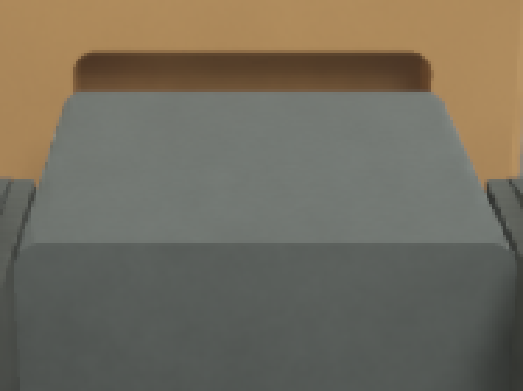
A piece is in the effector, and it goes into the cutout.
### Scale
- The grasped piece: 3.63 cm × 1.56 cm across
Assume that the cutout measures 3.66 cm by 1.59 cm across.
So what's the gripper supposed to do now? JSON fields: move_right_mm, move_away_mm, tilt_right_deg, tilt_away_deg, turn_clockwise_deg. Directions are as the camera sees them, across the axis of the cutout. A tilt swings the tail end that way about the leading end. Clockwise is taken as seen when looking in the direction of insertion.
{"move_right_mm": 0.1, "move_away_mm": 0.0, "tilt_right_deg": 0, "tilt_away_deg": 1, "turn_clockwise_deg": 0}
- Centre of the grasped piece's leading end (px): (253, 170)
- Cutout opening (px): (251, 126)
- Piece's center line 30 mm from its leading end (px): (261, 292)
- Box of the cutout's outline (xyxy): [71, 51, 432, 198]
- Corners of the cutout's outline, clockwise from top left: (71, 51), (432, 51), (425, 198), (77, 198)
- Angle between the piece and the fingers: 0°
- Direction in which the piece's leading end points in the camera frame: [0.00, -0.37, 0.93]
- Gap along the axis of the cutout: 13.5 mm
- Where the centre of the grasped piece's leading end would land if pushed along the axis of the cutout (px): (251, 126)
